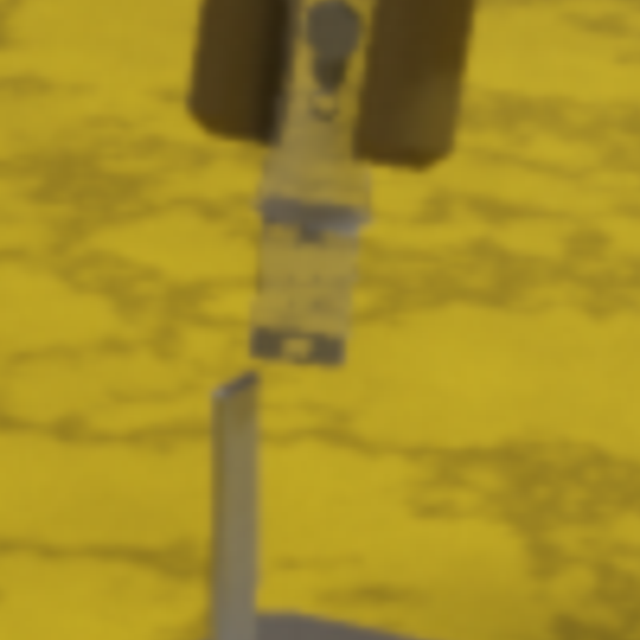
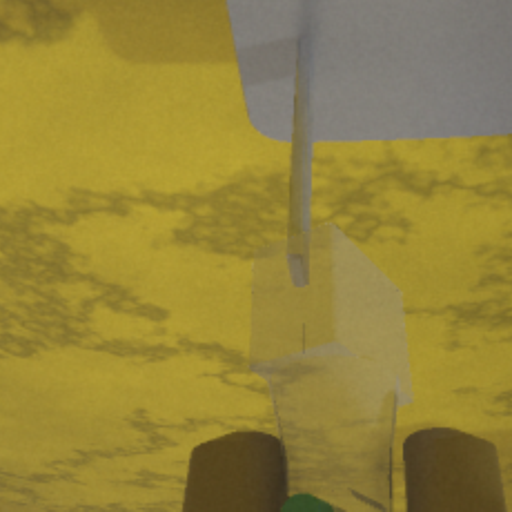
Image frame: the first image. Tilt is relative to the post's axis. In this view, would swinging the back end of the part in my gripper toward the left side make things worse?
No
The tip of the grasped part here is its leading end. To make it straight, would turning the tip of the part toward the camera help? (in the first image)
No
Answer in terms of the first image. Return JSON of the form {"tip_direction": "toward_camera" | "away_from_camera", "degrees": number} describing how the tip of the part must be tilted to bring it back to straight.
{"tip_direction": "away_from_camera", "degrees": 5}
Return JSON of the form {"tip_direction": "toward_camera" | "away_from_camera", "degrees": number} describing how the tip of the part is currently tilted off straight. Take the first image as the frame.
{"tip_direction": "toward_camera", "degrees": 5}
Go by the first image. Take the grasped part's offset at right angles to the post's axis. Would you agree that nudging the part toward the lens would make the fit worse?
No
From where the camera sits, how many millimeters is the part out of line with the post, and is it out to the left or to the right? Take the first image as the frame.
5.5 mm, to the right
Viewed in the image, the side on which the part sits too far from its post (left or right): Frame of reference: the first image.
Right
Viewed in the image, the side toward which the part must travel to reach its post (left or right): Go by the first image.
Left
